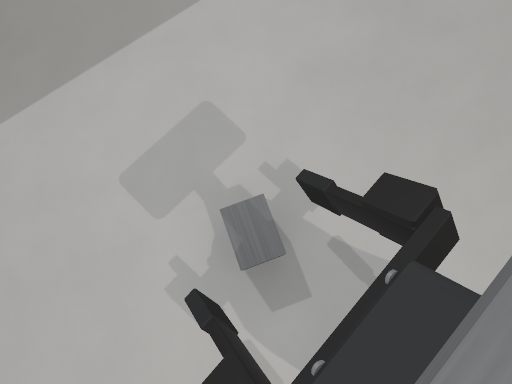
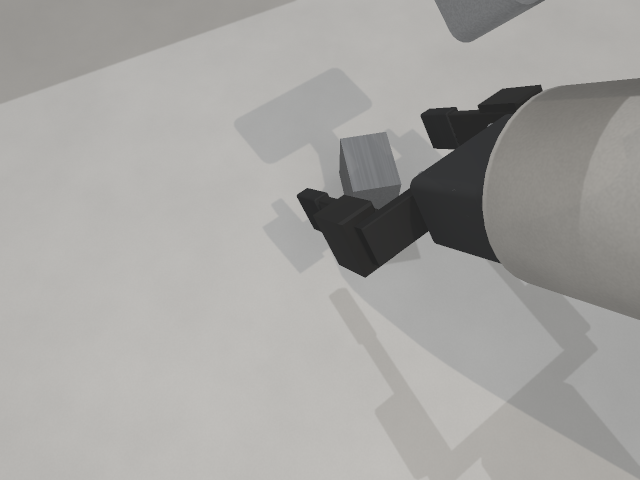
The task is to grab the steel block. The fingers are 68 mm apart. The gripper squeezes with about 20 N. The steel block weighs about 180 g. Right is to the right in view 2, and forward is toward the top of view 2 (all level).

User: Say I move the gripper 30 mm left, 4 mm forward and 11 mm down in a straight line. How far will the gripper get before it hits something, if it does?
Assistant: About 22 mm
